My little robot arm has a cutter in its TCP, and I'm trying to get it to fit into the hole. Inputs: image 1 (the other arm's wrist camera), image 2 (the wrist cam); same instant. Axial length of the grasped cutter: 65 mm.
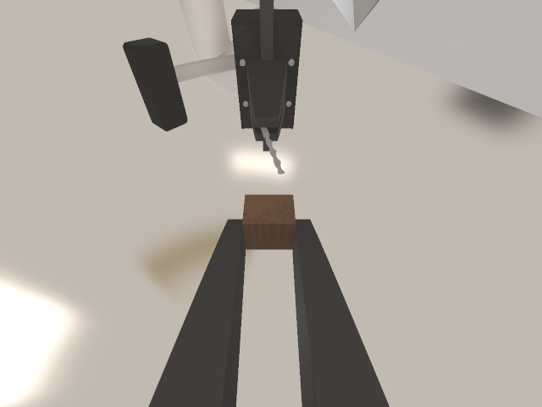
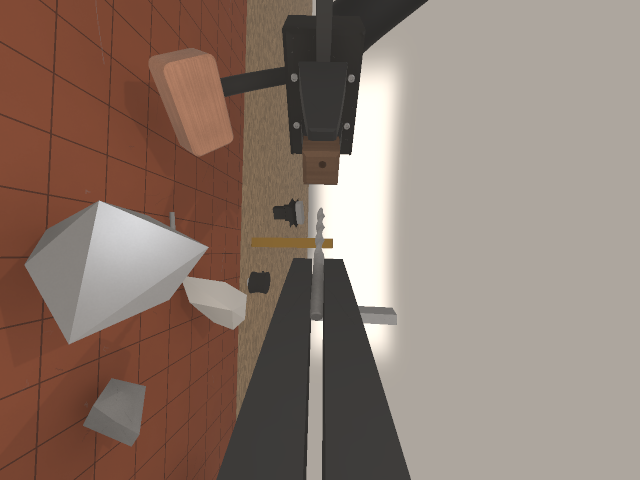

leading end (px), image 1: (281, 172)
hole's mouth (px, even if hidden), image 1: (260, 206)
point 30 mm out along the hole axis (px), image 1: (262, 166)
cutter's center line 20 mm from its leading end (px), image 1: (272, 151)
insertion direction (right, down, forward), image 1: [0.00, 0.75, -0.66]
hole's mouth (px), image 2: (322, 164)
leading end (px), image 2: (321, 211)
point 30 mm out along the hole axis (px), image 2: (322, 201)
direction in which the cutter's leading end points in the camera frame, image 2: [0.03, -0.58, 0.81]
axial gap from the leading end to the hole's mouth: 24 mm
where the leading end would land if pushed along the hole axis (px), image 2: (321, 181)
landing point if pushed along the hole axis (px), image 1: (283, 206)

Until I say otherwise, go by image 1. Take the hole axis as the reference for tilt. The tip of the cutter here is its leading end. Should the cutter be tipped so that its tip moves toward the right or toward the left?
Its tip should move toward the left.

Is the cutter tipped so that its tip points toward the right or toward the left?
Its tip points toward the right.

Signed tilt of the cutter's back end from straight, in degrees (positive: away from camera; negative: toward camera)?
-2°

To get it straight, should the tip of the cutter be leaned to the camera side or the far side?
Lean it 2° to the camera side.

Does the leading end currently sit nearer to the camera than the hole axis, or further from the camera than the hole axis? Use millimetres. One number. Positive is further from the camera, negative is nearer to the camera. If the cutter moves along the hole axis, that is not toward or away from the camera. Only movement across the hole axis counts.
0

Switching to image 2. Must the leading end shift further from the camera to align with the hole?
no

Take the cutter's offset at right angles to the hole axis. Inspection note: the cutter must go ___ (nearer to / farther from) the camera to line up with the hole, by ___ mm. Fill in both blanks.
Nearer to, 11 mm

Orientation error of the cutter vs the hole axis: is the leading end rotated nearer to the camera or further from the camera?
further
